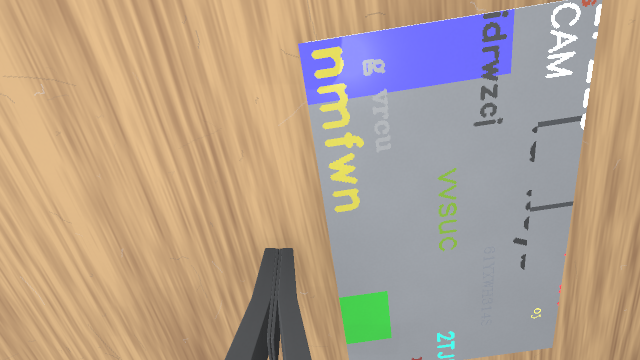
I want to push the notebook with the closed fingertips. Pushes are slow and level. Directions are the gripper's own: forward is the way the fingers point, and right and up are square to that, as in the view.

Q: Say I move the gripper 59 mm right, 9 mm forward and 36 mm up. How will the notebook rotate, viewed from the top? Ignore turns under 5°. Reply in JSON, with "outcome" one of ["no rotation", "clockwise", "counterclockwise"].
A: {"outcome": "clockwise"}
